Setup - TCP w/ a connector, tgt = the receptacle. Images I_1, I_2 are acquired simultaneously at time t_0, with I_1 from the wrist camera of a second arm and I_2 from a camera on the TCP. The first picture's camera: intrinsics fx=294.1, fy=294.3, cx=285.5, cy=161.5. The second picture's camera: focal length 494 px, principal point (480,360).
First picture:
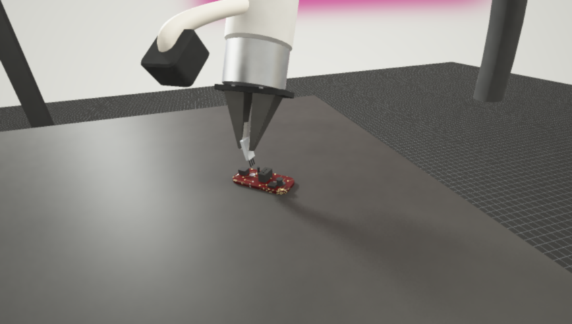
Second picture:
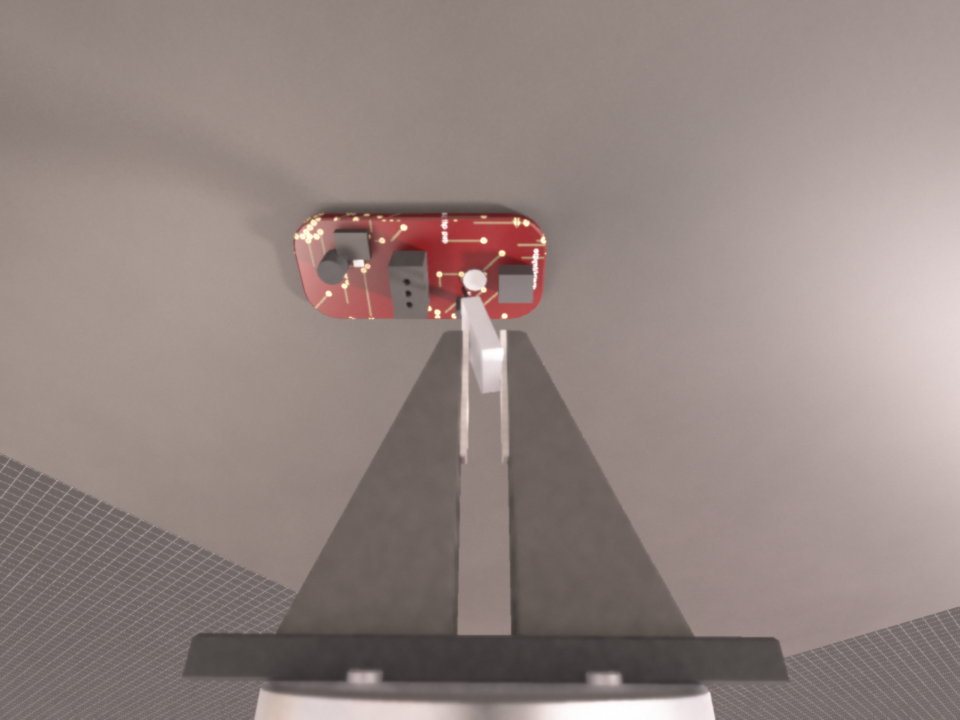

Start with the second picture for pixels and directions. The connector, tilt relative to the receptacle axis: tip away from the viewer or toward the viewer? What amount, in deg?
3° away
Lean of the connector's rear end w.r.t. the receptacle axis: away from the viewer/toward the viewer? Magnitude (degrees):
3° toward
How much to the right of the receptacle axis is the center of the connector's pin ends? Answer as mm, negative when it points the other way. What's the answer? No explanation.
14.9
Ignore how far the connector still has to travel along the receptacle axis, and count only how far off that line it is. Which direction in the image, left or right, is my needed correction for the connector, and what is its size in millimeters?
Left, 14.9 mm
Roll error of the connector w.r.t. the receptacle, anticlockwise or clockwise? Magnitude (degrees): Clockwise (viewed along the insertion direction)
0°
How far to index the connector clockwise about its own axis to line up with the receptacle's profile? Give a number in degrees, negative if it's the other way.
0
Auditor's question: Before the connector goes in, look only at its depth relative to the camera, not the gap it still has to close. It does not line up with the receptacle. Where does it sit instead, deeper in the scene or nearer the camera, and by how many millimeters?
Nearer the camera, 3.4 mm
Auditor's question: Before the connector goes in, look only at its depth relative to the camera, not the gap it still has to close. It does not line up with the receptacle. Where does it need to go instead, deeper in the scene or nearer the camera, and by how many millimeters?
Deeper in the scene, 3.4 mm
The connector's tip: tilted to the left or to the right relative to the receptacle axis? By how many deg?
12° left
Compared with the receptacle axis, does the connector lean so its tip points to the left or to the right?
left
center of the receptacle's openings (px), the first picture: (265,171)
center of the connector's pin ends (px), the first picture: (252,165)
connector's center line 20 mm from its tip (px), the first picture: (247,149)
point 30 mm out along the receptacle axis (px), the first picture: (262,146)
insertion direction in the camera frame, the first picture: [0.04, 0.89, 0.46]
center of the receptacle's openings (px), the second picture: (407,293)
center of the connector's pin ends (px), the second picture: (463,300)
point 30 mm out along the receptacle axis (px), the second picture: (390,360)
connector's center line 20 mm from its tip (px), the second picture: (480,341)
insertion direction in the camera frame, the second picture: [0.01, -0.60, 0.80]
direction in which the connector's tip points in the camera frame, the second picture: [-0.21, -0.58, 0.79]
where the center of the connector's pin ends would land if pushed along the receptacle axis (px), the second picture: (464,292)
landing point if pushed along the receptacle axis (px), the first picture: (253,168)
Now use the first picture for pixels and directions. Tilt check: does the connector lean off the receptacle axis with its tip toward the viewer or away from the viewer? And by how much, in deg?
7° toward
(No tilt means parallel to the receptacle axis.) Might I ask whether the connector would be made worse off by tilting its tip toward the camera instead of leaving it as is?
Yes
